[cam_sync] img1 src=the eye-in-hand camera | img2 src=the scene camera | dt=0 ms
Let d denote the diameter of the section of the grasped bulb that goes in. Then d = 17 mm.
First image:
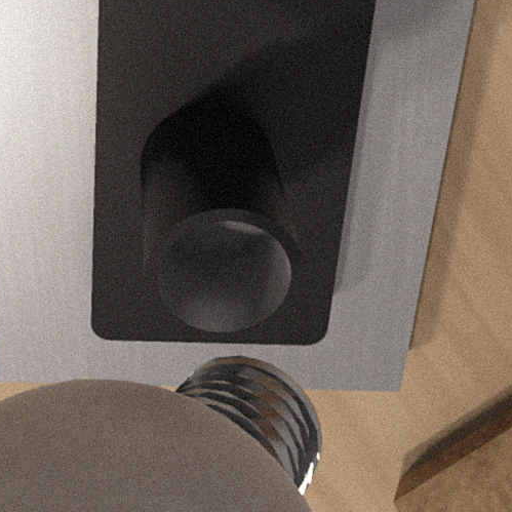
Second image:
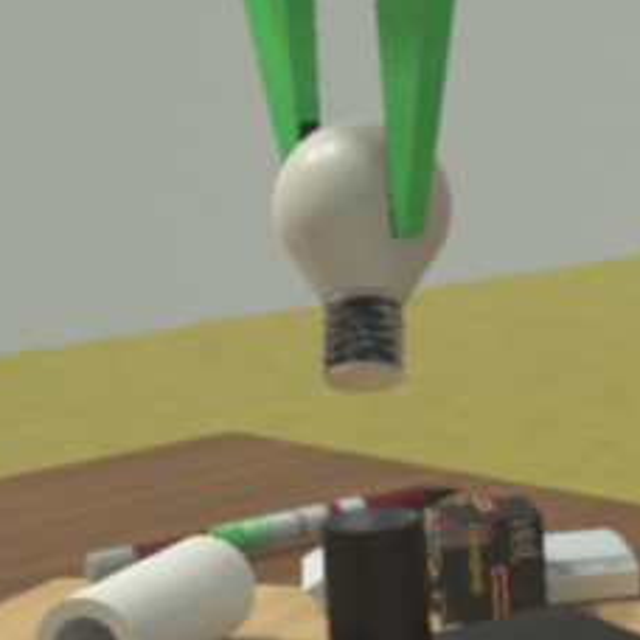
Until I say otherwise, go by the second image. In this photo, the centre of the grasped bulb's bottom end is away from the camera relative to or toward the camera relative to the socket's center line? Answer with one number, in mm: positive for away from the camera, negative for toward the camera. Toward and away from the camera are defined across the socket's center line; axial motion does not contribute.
0.0

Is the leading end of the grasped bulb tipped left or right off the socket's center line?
Left

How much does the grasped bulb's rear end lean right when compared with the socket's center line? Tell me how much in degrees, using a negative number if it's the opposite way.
3

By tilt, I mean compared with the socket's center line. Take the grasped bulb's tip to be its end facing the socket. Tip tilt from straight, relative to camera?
29° toward the camera.
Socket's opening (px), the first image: (224, 278)
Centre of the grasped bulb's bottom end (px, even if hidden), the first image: (248, 428)
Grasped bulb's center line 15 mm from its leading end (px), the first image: (201, 490)
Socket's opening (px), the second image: (372, 519)
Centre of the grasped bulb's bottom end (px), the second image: (364, 380)
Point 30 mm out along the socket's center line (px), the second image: (363, 374)
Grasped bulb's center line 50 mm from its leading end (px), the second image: (363, 157)
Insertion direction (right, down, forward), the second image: [0.04, 0.99, 0.12]
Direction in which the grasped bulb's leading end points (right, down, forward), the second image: [0.08, 0.92, -0.38]
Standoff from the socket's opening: 28.8 mm
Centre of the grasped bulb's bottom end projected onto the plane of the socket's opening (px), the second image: (373, 519)
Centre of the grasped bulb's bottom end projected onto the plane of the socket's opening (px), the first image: (224, 277)
